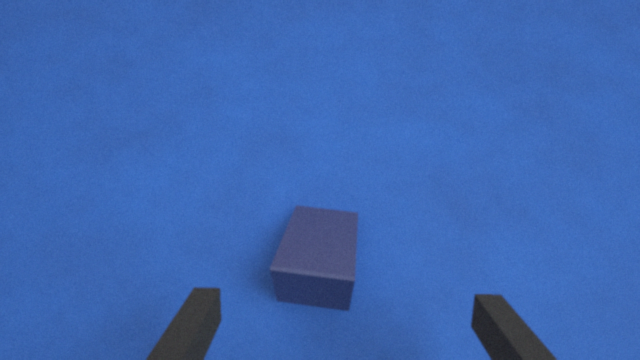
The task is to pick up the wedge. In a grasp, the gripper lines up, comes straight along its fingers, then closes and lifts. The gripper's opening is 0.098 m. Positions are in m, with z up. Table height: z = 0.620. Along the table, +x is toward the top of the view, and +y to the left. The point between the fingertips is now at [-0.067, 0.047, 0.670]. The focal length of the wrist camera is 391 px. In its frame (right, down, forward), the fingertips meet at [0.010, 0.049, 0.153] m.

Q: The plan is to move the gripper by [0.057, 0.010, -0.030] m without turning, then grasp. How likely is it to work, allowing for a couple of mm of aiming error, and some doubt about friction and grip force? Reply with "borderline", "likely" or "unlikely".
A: borderline

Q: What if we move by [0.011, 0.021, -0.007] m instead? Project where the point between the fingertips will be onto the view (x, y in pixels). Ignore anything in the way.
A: [294, 286]

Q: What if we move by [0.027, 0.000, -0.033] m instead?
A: [340, 274]

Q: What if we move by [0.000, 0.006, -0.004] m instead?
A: [330, 309]

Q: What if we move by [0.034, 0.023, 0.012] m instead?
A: [290, 214]

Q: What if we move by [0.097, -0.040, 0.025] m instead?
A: [422, 92]

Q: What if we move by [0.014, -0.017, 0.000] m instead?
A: [386, 272]

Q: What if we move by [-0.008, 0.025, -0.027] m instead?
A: [285, 346]
